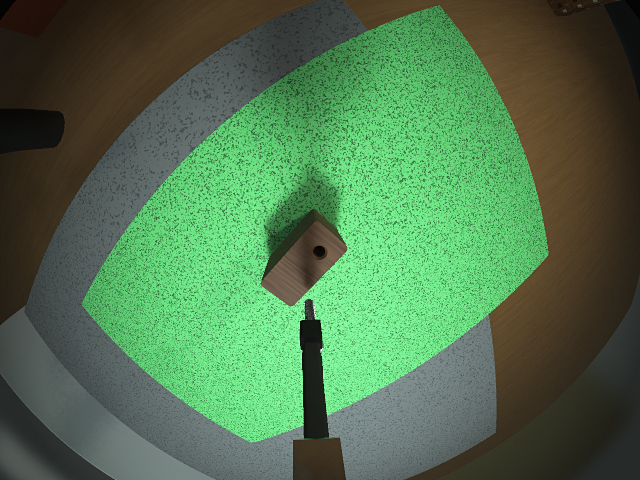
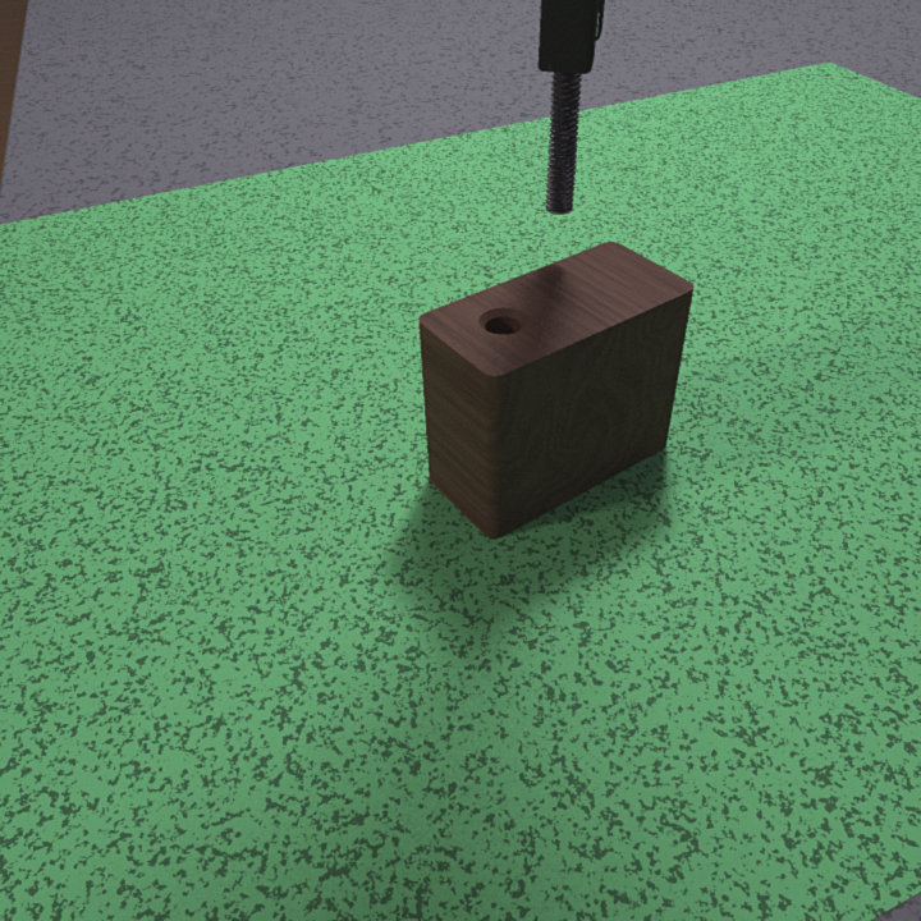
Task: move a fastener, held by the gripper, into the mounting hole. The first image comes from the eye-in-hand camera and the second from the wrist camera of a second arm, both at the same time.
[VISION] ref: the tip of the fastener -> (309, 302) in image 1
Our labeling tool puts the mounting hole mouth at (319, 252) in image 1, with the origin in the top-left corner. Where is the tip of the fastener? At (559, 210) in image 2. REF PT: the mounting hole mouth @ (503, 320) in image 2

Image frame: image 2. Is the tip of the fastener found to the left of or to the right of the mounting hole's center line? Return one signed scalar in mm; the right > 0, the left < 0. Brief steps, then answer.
Tip at (559, 210), mounting hole at (503, 320)
Gap along the axis ≈ 14.4 mm
Pushed straight in, it lands at (556, 256)
Its miss has a component of 51.4 px to the right
Scale that way ≈ 3.64 px/mm
Offset = 51.4 / 3.64 = 14.1 mm
=> 14.1
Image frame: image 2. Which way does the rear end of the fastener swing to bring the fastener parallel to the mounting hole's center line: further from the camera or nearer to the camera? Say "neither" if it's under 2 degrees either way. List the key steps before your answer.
If it were straight, the fastener would be seen about 65° from end-on
It's seen about 71° from end-on
Its rear end leans 71 - 65 = 6° further from the camera, so its tip points nearer to the camera
=> Nearer
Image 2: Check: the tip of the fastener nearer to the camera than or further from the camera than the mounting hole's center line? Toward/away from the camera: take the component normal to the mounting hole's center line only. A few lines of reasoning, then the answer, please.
Image 2: tip at (559, 210), mounting hole at (503, 320)
Image 1: tip at (309, 302), mounting hole at (319, 252)
Let g be the gap along the axis, d the offset away from image 2's camera, and s the offset to the right in image 2
s ≈ 14.1 mm
In image 2 it looks 30.5 mm out along the axis: 0.84 g + 0.54 d - 0.02 s = 30.5
In image 1 it looks 36.6 mm out along the axis: 0.34 g + 0.94 d - 0.06 s = 36.6
Solving: g = 14.4 mm, d = 34.6 mm
=> Further
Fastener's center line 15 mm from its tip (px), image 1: (310, 314)
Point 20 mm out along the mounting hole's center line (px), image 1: (321, 261)
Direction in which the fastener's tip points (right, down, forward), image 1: [-0.08, -0.43, 0.90]
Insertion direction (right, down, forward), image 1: [-0.08, -0.33, 0.94]
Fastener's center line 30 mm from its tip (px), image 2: (565, 96)
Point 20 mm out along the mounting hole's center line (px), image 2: (503, 251)
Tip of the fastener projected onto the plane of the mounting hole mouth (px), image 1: (308, 293)
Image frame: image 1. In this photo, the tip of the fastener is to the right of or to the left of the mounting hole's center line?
Left
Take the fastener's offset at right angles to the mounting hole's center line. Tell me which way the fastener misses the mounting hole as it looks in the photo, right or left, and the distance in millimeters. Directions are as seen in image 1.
Left, 12.9 millimeters
